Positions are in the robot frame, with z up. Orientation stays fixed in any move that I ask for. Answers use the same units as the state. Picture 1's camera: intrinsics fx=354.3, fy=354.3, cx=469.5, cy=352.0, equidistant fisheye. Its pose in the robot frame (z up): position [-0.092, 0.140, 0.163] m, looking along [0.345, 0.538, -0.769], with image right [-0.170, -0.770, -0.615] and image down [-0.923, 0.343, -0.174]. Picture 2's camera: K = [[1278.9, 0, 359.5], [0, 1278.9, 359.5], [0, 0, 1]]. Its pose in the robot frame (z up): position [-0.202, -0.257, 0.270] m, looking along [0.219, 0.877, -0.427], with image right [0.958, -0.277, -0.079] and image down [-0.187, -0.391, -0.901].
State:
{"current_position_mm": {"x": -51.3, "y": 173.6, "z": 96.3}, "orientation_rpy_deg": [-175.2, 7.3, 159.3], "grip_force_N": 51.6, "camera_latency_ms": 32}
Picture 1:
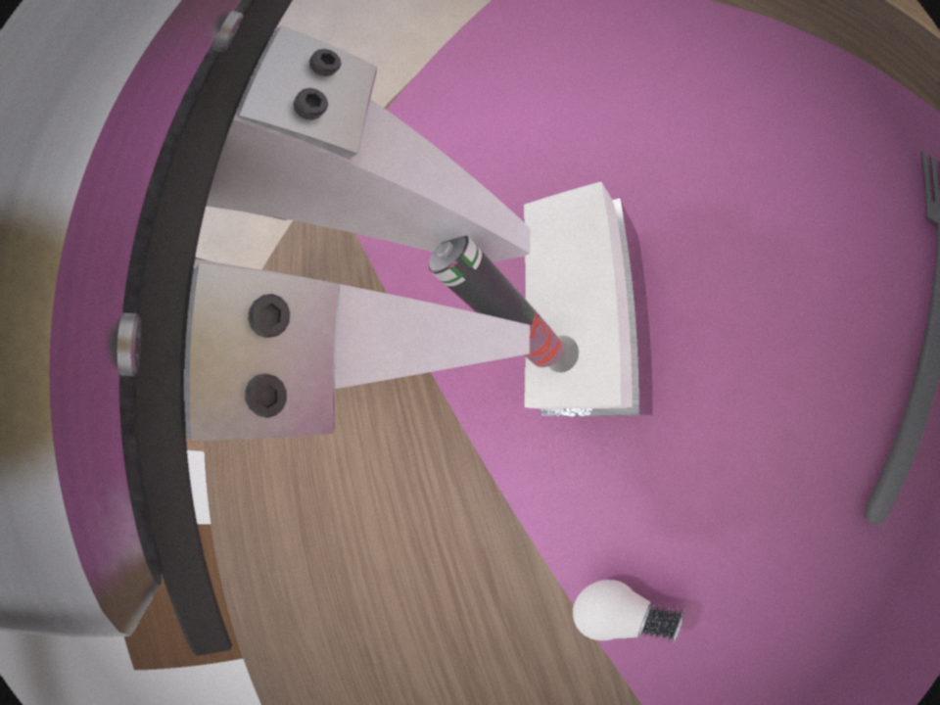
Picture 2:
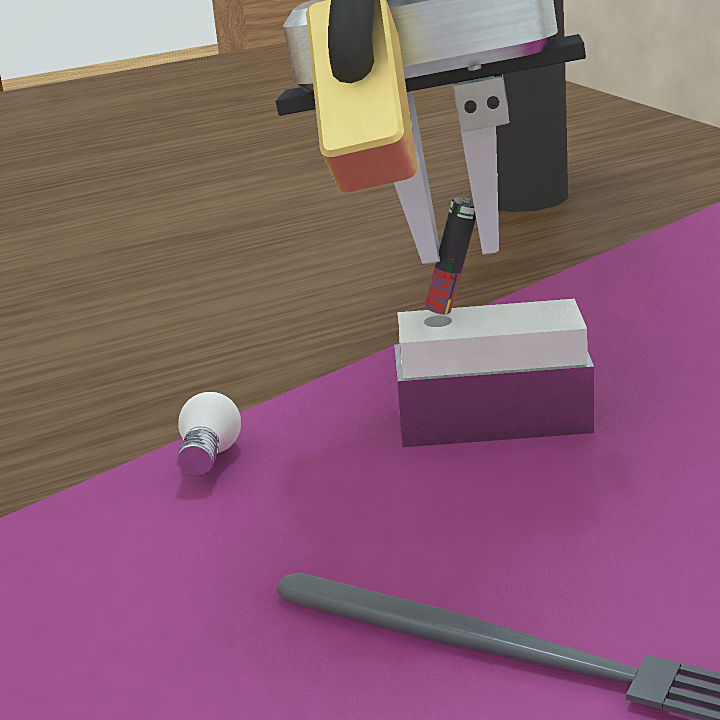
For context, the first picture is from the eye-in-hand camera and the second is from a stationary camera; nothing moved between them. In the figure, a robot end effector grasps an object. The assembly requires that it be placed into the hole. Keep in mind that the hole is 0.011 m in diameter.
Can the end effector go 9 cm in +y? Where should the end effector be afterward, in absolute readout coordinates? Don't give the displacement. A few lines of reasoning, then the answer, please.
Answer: Now at {"x": -51.3, "y": 173.6, "z": 96.3}
Move by {"x": 0.0, "y": 90.0, "z": 0.0}
x: -51.3 + 0.0 = -51.3
y: 173.6 + 90.0 = 263.6
z: 96.3 + 0.0 = 96.3
Final answer: {"x": -51.3, "y": 263.6, "z": 96.3}
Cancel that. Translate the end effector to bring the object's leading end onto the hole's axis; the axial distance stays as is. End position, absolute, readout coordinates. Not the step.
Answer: {"x": -52.3, "y": 170.9, "z": 96.3}
